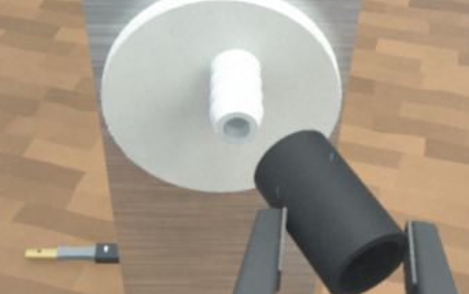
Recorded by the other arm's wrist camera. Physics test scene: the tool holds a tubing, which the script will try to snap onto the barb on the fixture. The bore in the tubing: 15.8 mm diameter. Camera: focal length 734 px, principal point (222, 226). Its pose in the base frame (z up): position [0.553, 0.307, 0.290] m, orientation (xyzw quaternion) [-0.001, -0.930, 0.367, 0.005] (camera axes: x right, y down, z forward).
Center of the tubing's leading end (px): (290, 162)
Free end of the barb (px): (236, 128)
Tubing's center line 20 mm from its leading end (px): (334, 220)
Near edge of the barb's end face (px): (235, 111)
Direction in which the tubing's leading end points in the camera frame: [-0.44, -0.70, 0.56]
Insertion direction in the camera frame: [-0.01, -0.73, 0.68]
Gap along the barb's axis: 28.6 mm
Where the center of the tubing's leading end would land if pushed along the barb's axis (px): (283, 90)
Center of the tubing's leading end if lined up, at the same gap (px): (239, 200)

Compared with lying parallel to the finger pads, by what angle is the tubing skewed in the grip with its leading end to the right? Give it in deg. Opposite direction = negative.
-33

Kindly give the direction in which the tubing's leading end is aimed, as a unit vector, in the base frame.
[0.44, -0.90, 0.07]

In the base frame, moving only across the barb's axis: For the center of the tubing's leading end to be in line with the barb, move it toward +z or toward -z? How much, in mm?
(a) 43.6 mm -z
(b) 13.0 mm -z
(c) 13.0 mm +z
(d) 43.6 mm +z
b

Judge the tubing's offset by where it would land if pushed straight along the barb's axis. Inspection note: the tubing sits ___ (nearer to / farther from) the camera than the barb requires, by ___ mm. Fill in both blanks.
Nearer to, 11.8 mm

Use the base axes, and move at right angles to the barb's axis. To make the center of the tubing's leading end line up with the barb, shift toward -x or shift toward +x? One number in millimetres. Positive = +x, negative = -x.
12.0

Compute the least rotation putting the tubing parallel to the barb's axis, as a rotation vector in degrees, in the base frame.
[4, 0, -26]

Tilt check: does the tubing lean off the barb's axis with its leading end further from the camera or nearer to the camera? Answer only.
Nearer

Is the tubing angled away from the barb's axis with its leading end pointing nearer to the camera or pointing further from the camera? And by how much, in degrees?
7 degrees nearer

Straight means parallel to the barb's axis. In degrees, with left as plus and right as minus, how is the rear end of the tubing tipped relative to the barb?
-25°

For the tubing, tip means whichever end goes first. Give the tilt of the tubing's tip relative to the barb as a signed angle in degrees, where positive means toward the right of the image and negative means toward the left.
-25°
